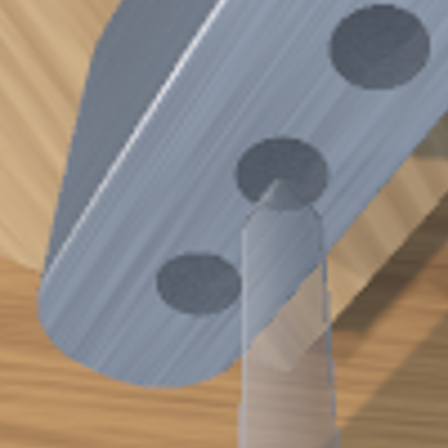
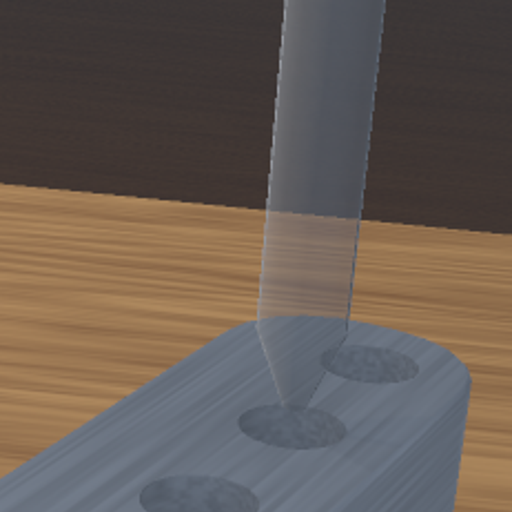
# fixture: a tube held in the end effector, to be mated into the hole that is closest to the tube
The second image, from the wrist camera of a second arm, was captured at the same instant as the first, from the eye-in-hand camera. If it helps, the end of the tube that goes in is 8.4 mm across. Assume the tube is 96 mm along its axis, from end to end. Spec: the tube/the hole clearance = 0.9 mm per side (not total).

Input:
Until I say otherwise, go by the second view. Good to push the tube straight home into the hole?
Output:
Yes. It's lined up and straight, so slide it straight in.
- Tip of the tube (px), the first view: [282, 185]
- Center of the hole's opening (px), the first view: [282, 175]
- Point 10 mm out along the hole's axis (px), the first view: [282, 234]
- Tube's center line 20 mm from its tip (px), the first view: [285, 314]
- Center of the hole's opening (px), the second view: [292, 426]
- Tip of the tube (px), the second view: [294, 406]
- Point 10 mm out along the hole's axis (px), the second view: [301, 325]
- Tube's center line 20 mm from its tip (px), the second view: [315, 197]
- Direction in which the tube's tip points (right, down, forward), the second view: [-0.10, 0.88, 0.46]
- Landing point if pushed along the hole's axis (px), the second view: [292, 425]
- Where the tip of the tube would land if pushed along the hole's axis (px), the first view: [282, 174]
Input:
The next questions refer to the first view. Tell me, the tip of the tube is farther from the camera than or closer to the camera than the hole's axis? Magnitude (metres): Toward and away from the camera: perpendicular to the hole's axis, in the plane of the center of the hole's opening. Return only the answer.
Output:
0.0001 m closer
